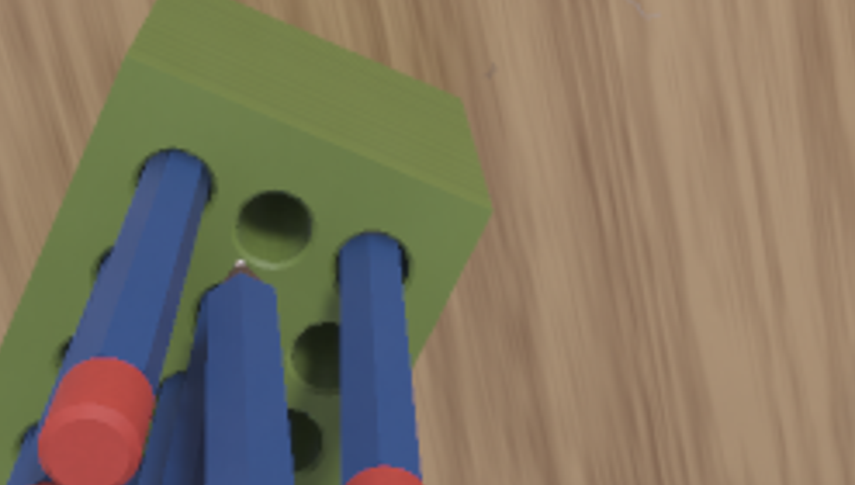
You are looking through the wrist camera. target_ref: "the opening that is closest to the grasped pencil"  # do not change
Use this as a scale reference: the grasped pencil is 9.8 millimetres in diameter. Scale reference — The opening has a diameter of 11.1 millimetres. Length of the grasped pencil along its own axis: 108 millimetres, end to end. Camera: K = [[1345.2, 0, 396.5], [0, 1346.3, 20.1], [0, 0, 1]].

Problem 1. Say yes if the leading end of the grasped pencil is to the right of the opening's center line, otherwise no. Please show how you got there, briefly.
Leading end at (240, 263), opening at (273, 229)
Gap along the axis ≈ 11.8 mm
Pushed straight in, it lands at (246, 229)
Its miss has a component of 27.1 px left
Scale that way ≈ 6.9 px/mm
Offset = 27.1 / 6.9 = 3.9 mm
Answer: no
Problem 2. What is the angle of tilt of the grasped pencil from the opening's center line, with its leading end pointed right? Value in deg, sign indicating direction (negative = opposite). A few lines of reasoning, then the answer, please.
Leading end at (240, 263)
30 mm back along its center line: (245, 372)
If it were straight, that would be at (222, 374)
The difference has a component of 22.7 px right
At about 8.7 px/mm, that's 22.7 / 8.7 = 2.6 mm
Its back end leans asin(2.6 / 30) = 5° that way, so its leading end points left
Answer: -5
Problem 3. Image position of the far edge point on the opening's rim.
(268, 264)
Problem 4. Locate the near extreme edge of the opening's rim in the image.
(279, 194)
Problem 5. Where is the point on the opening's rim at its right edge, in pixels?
(311, 234)
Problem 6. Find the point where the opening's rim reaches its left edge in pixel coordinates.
(236, 225)
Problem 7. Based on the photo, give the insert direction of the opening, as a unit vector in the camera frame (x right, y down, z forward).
[-0.04, -0.25, 0.97]
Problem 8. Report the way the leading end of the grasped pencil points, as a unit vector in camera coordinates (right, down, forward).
[-0.13, -0.25, 0.96]
